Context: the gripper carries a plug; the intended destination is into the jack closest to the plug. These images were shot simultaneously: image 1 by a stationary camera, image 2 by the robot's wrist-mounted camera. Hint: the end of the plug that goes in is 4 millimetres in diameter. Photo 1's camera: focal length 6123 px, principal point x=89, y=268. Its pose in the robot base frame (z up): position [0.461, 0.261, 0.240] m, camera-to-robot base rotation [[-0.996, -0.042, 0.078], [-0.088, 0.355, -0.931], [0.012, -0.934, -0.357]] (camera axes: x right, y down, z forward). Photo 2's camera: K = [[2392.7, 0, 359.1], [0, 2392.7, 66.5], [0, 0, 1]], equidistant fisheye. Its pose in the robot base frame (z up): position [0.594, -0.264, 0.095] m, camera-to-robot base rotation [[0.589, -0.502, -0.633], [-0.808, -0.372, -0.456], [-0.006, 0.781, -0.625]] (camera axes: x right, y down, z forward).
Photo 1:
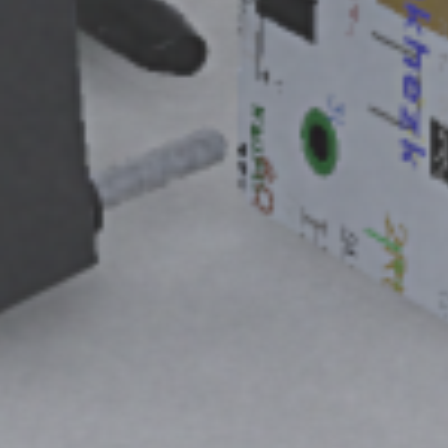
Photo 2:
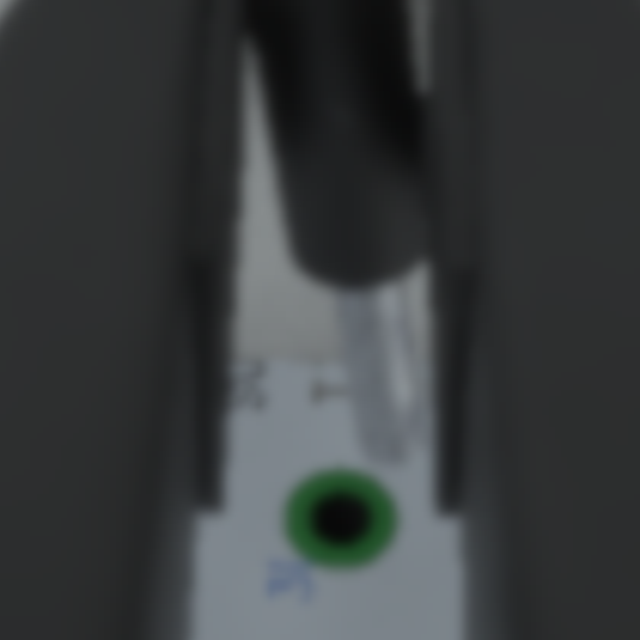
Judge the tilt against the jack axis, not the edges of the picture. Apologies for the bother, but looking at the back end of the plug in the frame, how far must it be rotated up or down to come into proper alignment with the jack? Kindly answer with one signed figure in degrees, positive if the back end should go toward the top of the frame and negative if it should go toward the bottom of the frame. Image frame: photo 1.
+10.3°
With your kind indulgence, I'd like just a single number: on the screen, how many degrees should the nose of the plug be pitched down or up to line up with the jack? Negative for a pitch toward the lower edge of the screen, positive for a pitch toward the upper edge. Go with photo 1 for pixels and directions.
-10.3°
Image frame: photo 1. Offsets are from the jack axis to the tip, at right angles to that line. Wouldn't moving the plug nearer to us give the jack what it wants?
Yes
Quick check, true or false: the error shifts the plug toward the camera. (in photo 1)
False
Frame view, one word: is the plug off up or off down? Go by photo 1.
up
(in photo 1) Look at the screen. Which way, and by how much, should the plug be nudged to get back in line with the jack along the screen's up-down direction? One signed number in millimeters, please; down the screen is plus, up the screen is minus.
+1.9 mm
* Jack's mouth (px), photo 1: x=319, y=142
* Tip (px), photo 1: x=217, y=142
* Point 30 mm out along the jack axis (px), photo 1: x=69, y=189
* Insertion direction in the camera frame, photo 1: [0.87, -0.17, 0.47]
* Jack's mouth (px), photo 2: x=340, y=518
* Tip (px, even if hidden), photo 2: x=392, y=446
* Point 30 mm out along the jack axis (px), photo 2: x=347, y=244
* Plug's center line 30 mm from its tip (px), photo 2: x=336, y=66
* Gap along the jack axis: 10.6 mm
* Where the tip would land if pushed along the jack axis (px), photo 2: x=387, y=531
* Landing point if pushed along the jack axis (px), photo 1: x=305, y=126
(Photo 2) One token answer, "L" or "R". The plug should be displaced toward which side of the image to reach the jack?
L
